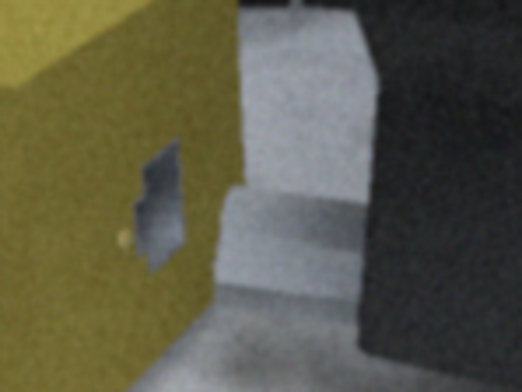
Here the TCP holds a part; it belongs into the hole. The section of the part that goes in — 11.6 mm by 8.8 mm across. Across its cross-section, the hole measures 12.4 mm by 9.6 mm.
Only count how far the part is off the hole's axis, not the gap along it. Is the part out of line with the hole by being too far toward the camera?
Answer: Yes
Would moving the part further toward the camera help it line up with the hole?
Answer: No
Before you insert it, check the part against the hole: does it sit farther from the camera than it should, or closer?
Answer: Closer
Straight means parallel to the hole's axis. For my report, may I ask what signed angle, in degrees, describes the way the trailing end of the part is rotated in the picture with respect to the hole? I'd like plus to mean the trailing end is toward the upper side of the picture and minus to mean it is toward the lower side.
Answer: +4°
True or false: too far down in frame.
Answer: True
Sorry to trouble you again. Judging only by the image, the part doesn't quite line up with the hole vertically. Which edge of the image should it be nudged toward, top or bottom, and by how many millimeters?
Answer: Top, 2.9 mm
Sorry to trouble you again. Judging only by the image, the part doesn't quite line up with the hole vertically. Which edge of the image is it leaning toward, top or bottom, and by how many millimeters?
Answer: Bottom, 2.9 mm
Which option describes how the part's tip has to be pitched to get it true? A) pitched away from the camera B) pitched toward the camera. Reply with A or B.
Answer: A
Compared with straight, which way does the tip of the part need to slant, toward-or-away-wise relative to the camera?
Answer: Away from the camera
